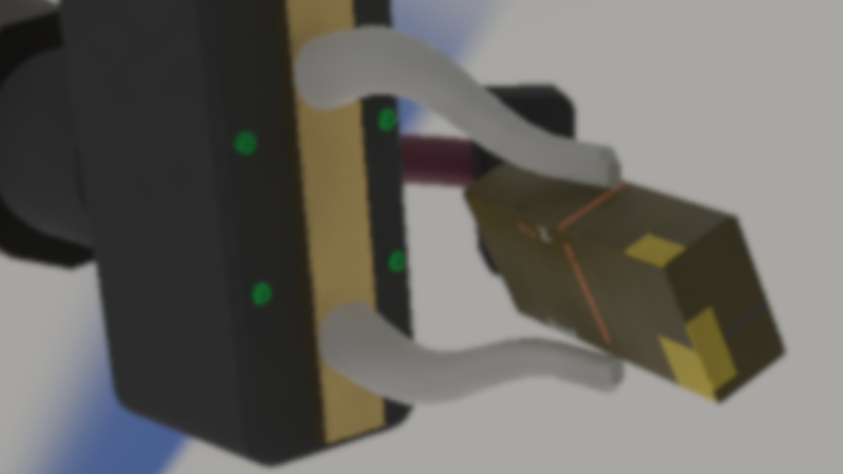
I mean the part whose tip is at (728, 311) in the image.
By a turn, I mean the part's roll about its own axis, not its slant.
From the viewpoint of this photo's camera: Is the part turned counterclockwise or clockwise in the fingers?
Counterclockwise
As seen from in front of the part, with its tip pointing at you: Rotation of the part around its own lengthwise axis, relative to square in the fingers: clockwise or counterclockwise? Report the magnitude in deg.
24° counterclockwise
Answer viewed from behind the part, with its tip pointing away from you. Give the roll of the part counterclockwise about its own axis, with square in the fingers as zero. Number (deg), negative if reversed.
-24
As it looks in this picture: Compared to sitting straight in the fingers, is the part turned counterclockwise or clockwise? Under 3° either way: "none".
Counterclockwise
